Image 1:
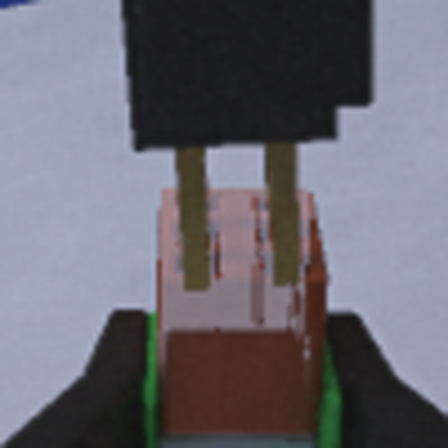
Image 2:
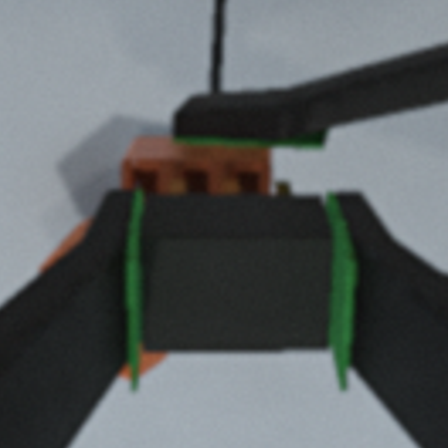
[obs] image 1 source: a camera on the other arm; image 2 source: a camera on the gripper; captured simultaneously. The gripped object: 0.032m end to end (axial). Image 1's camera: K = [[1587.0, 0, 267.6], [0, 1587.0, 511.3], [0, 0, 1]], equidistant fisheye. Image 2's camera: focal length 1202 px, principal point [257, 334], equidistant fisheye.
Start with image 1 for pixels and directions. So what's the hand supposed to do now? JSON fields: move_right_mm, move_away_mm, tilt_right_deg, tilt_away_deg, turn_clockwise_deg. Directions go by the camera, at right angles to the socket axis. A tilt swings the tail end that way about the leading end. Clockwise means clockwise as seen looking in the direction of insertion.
{"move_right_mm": 0.0, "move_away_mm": 5.3, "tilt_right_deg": 4, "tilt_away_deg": 4, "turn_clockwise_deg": 0}
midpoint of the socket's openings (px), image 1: [239, 231]
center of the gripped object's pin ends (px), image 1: [239, 241]
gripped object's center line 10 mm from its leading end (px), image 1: [234, 143]
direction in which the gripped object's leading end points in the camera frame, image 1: [0.04, 0.80, 0.60]
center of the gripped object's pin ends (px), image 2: [229, 212]
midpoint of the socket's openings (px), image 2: [195, 207]
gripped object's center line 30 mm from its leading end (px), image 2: [236, 290]
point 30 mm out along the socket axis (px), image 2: [179, 269]
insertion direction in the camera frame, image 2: [0.02, -0.37, 0.93]
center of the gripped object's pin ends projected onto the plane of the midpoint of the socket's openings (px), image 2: [229, 209]
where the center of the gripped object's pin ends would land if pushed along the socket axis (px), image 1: [239, 252]

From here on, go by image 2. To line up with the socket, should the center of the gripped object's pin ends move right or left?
left

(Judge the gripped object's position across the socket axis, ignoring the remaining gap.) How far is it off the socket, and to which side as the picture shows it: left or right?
5 mm to the right
